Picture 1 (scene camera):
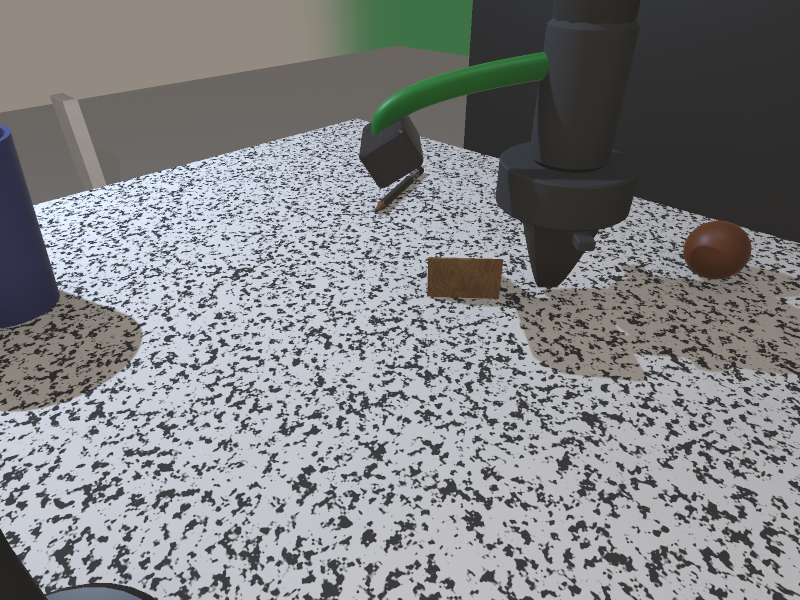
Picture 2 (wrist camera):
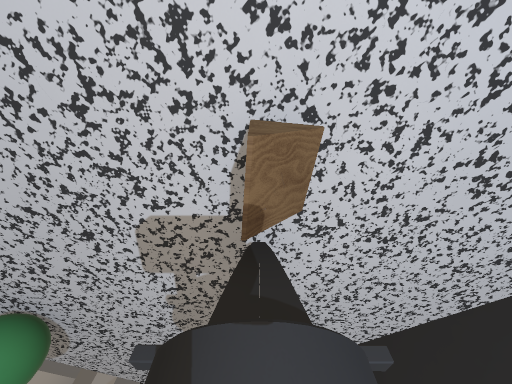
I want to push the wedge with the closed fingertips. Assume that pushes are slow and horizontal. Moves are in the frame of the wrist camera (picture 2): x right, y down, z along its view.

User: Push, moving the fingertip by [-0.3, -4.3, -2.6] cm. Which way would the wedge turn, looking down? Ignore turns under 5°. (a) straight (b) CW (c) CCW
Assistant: b

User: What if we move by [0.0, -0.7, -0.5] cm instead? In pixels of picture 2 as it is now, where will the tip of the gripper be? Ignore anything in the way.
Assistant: [259, 239]

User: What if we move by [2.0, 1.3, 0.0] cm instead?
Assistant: [287, 266]

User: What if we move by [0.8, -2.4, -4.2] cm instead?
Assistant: [277, 224]

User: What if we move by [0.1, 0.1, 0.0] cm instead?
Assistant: [261, 249]
